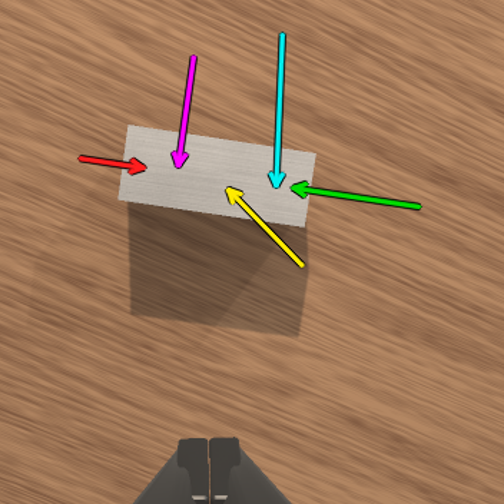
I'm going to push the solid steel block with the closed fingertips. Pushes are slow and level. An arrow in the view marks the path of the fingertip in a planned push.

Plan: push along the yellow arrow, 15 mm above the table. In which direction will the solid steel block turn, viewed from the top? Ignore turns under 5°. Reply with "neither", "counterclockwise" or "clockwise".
counterclockwise
